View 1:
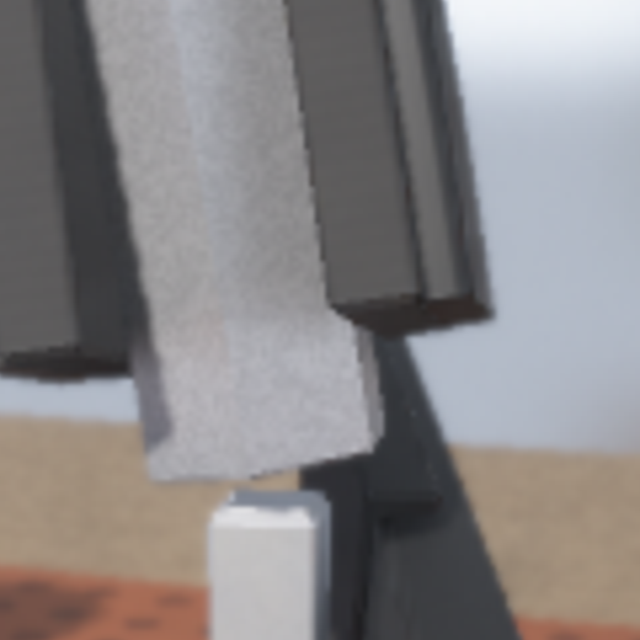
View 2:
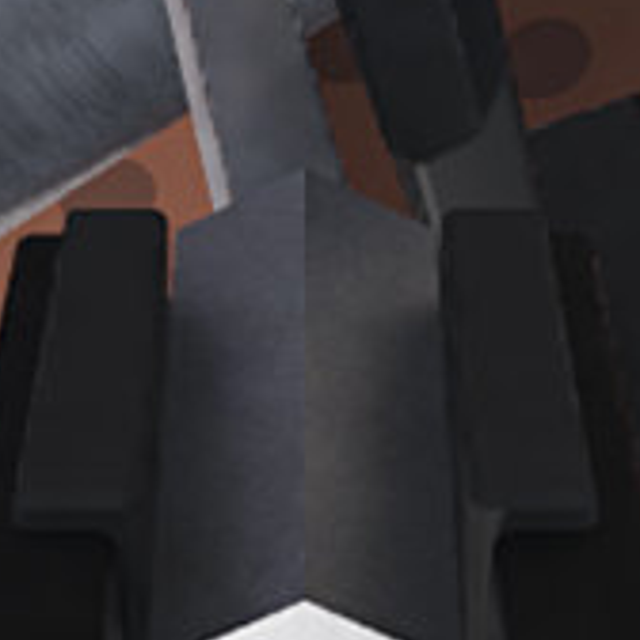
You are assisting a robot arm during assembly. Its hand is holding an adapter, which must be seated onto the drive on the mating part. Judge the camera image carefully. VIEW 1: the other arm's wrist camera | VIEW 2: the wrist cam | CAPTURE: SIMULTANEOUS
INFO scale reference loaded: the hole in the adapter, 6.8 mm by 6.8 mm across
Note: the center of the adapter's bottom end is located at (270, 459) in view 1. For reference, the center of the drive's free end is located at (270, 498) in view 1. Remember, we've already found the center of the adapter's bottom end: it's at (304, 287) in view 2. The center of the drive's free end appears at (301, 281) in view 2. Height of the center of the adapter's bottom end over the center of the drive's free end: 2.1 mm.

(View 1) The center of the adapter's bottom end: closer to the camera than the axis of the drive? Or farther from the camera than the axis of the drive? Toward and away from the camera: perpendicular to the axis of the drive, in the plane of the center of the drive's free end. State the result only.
Farther
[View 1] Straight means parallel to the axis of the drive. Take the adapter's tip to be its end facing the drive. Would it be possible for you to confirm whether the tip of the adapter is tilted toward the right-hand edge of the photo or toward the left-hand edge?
It is tilted toward the right-hand edge.
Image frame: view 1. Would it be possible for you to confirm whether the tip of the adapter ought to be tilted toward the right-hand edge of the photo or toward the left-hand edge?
It ought to be tilted toward the left-hand edge.
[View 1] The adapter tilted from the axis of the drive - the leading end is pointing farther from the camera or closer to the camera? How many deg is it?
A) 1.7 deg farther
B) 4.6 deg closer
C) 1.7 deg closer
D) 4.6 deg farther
B
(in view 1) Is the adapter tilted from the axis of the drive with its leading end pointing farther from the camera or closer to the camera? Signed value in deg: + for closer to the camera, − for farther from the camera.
4.6
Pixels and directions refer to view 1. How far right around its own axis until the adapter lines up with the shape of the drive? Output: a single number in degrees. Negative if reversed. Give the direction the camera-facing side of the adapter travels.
0.0
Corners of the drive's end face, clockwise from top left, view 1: (234, 487), (320, 489), (308, 511), (218, 508)
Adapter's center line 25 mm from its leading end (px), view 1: (201, 40)
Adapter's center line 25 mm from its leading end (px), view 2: (304, 614)
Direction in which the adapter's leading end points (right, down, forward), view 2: [0.00, -0.54, 0.84]
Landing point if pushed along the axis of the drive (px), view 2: (298, 262)
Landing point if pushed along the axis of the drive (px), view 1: (270, 493)
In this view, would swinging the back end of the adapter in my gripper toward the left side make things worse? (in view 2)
Yes
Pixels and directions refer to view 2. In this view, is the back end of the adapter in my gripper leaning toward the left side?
Yes
